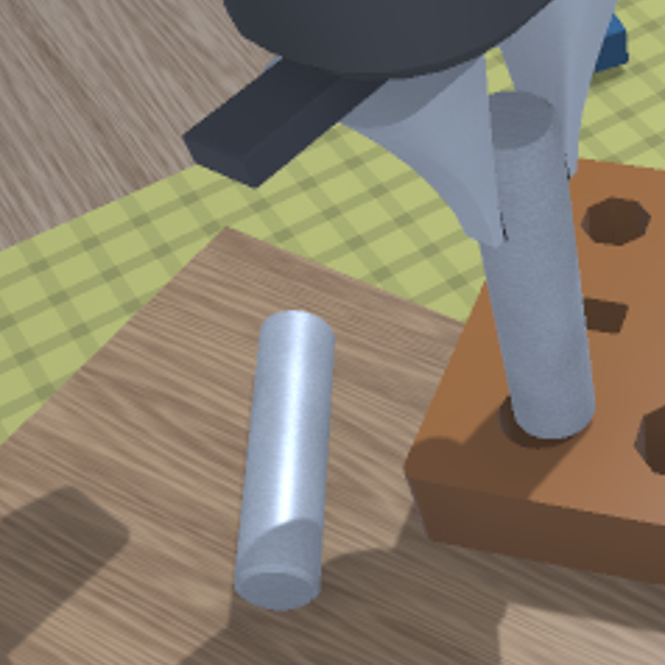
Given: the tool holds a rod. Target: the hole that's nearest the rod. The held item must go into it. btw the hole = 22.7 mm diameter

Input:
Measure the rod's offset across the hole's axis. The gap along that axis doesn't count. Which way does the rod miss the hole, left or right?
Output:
right
